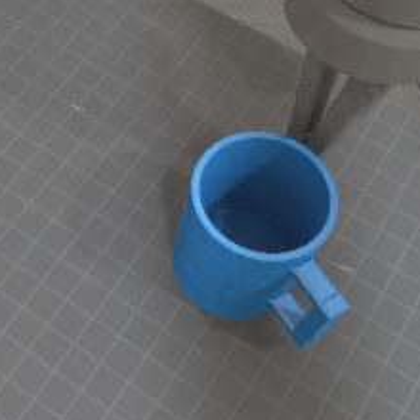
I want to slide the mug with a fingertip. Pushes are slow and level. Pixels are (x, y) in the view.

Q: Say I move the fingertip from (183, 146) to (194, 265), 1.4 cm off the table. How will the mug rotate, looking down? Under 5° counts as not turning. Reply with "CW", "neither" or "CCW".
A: CCW
